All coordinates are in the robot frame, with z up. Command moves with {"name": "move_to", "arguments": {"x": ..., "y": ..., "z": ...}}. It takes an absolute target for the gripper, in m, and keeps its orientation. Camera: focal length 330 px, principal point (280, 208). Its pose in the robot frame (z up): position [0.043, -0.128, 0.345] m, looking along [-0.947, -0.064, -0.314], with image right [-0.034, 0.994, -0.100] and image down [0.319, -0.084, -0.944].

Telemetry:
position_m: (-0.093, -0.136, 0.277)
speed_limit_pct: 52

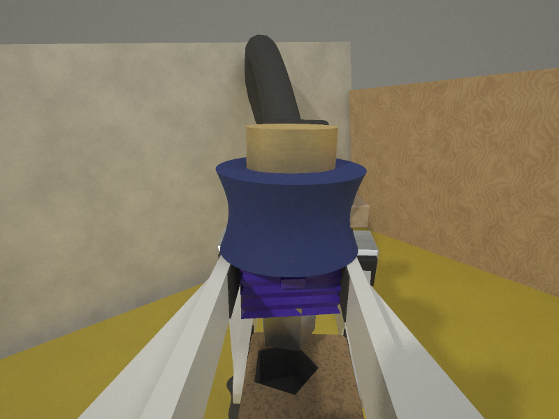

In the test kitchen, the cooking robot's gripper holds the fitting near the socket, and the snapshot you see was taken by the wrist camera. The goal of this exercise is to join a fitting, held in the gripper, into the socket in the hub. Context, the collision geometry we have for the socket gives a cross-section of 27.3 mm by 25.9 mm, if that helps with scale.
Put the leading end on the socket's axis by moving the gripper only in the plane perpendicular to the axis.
{"name": "move_to", "arguments": {"x": -0.081, "y": -0.137, "z": 0.277}}
